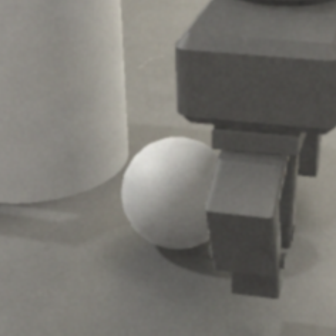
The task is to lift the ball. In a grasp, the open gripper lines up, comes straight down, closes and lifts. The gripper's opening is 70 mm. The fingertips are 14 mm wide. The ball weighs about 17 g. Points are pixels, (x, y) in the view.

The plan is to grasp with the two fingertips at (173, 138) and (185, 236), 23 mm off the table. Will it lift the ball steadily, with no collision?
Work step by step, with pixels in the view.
Way in: clear.
The fingers overlap it by 15 mm from their tips.
Width at the pads: 35 mm
Once gripped, the pads press on it about 10° from head-on.
Weight: about 17 g
Center of mass: (177, 193), 1 mm horizontally from the middle of where it's gripped
The pads can hold that.
Answer: Yes.
